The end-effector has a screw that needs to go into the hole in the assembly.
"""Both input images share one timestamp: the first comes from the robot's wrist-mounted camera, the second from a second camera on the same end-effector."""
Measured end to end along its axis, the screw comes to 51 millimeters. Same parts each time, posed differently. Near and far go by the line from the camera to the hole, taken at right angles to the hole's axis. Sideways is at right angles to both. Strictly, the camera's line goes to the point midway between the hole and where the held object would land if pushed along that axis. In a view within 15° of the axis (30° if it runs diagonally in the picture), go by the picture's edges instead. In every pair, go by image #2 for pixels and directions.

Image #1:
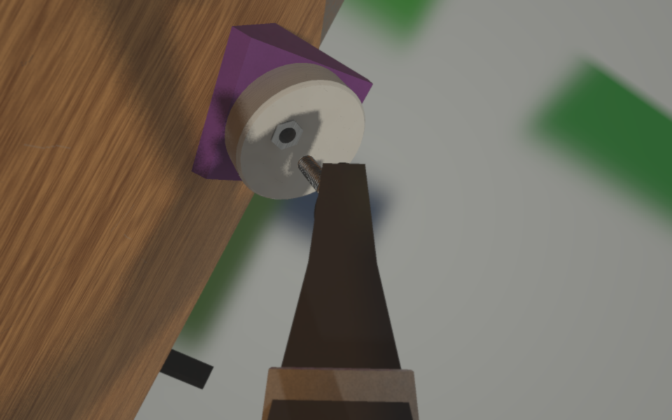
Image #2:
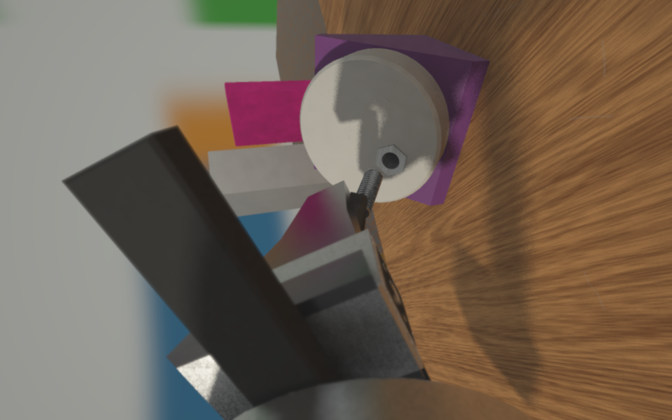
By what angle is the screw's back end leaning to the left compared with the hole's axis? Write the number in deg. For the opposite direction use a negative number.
-12
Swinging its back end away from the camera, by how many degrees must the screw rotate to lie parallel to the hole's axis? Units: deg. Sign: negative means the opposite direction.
-5
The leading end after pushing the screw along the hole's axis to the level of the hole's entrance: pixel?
[388, 157]
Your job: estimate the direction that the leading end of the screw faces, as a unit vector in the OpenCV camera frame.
[0.31, -0.70, 0.64]

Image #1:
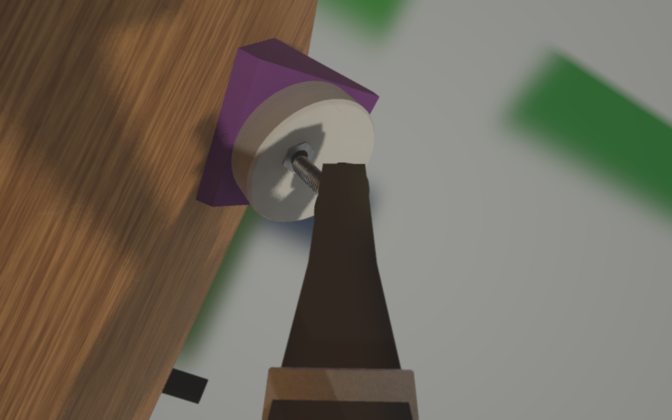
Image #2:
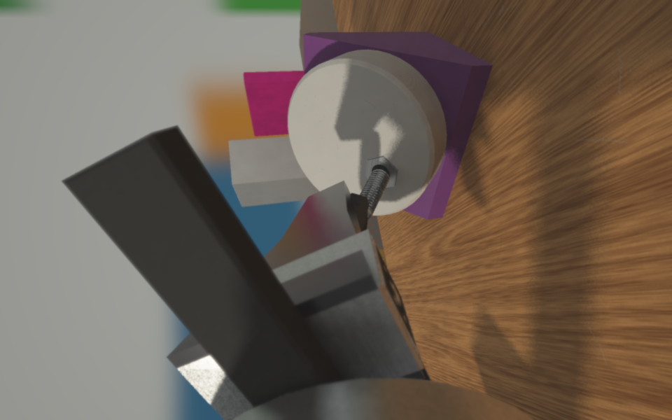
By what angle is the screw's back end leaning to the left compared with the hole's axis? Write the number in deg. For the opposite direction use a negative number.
-10
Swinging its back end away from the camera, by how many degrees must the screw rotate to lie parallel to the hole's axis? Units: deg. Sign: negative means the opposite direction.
-5
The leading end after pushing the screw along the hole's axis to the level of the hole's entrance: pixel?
[383, 172]
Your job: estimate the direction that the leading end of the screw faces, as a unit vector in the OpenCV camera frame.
[0.40, -0.69, 0.60]

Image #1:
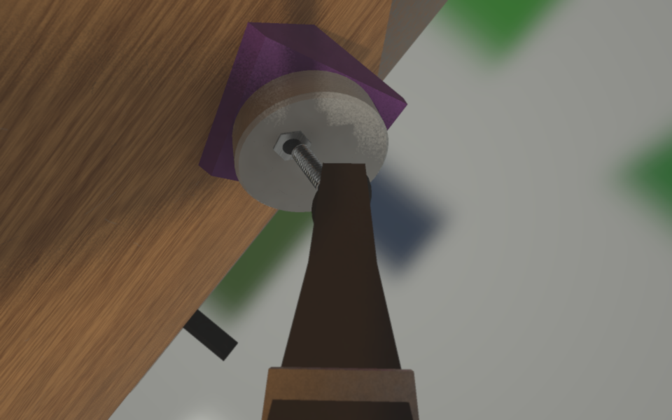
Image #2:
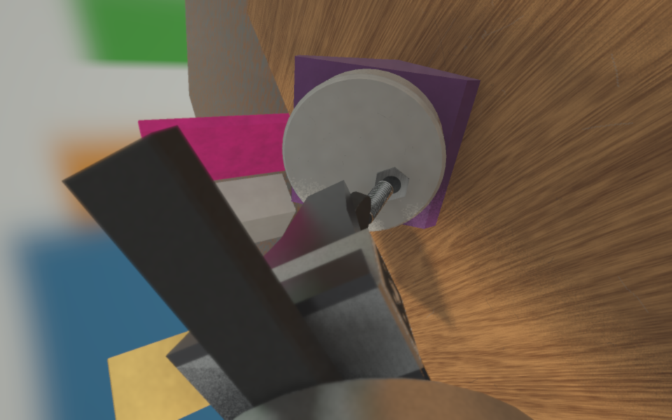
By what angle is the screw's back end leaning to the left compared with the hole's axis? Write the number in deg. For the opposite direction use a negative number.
14
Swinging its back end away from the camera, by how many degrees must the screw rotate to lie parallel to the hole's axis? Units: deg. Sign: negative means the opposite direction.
-8
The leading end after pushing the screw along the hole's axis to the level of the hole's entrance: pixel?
[385, 185]
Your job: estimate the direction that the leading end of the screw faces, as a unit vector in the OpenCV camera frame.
[0.47, -0.54, 0.70]

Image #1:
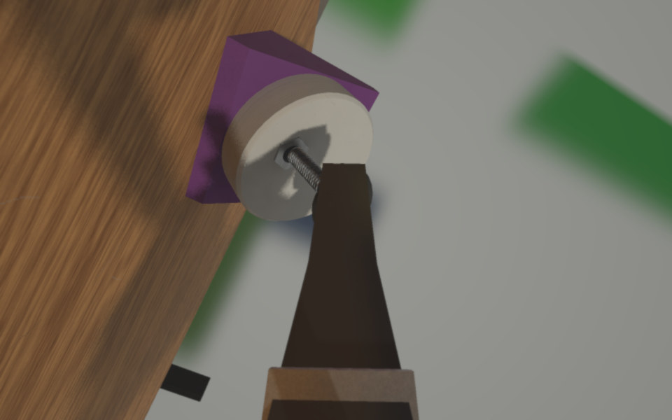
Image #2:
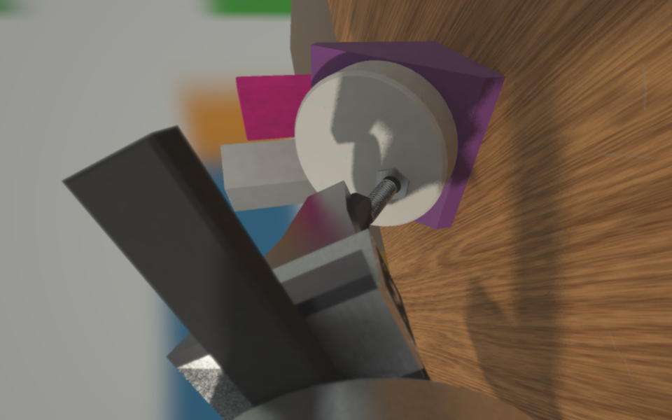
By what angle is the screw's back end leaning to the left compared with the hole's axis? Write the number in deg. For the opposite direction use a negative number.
1
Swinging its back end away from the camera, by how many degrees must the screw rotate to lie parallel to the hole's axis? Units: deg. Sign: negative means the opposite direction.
-3
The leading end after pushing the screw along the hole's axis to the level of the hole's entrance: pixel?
[389, 185]
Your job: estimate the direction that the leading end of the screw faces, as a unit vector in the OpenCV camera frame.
[0.52, -0.56, 0.65]

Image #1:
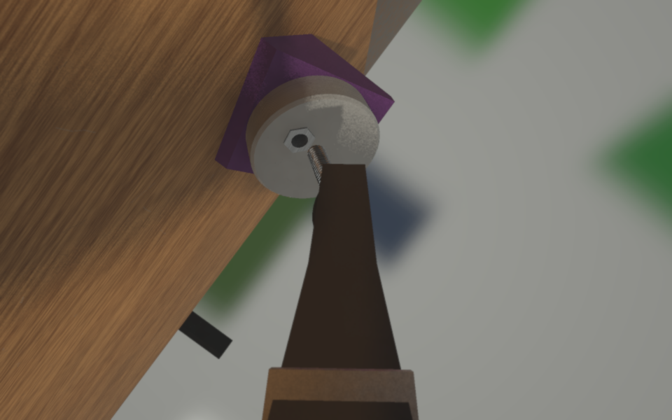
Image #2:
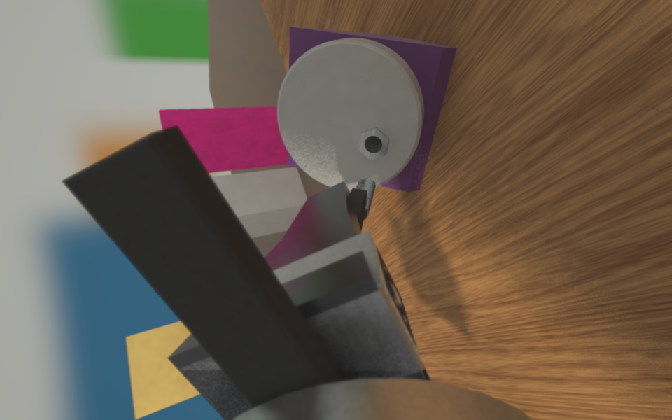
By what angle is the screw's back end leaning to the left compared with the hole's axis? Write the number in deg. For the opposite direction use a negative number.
-4
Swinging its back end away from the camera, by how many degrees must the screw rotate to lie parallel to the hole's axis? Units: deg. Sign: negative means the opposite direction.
-3
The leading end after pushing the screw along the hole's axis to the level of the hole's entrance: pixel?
[375, 166]
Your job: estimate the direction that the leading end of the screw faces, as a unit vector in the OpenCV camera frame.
[0.22, -0.56, 0.80]

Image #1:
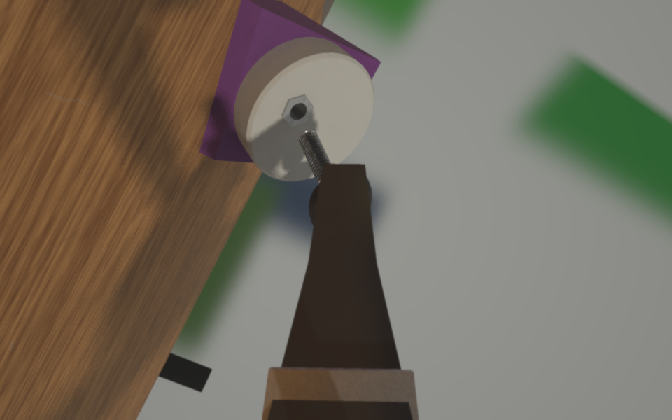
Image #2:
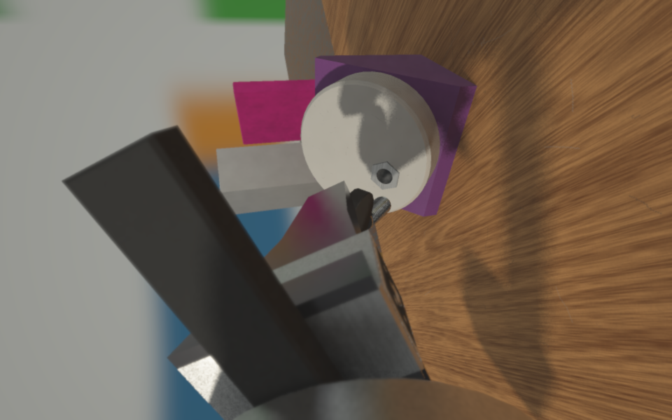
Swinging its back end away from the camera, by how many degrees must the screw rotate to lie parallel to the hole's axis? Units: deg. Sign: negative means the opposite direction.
14
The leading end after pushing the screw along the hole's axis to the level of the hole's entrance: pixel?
[399, 181]
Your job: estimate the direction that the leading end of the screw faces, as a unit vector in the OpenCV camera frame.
[0.46, -0.30, 0.84]
